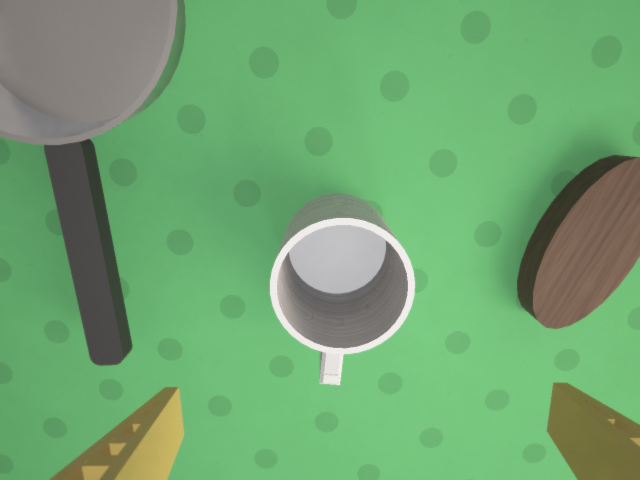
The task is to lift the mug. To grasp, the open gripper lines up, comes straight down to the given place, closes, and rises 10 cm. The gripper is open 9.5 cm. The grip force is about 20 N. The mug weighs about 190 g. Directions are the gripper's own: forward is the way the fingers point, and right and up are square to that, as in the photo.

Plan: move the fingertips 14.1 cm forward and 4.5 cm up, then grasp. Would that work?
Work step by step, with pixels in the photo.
Open fingertips: (254, 176) and (428, 174)
Their height above the table: 5.3 cm
Way in: clear.
Between the pads: nothing. They close 1.1 cm to the side of it.
Answer: No
